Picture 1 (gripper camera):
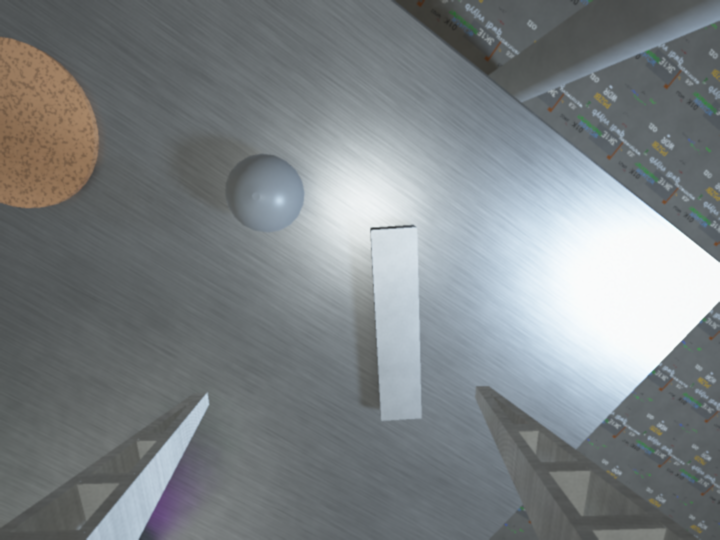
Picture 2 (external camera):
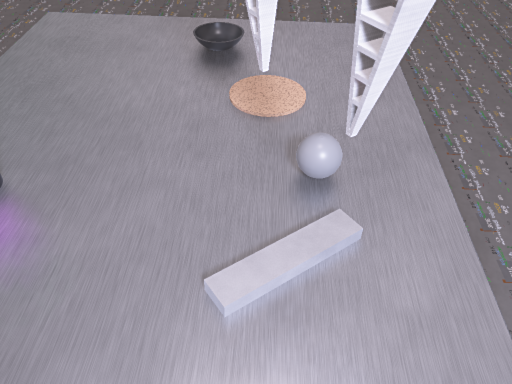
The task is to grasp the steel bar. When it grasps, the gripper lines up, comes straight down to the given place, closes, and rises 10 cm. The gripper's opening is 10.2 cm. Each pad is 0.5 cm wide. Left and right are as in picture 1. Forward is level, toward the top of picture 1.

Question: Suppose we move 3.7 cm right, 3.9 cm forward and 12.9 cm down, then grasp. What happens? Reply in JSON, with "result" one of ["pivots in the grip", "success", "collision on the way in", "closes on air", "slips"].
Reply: {"result": "pivots in the grip"}

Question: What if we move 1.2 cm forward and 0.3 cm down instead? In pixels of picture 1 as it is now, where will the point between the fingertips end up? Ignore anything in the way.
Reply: (342, 361)

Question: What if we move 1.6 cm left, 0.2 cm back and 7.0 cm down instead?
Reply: (317, 326)
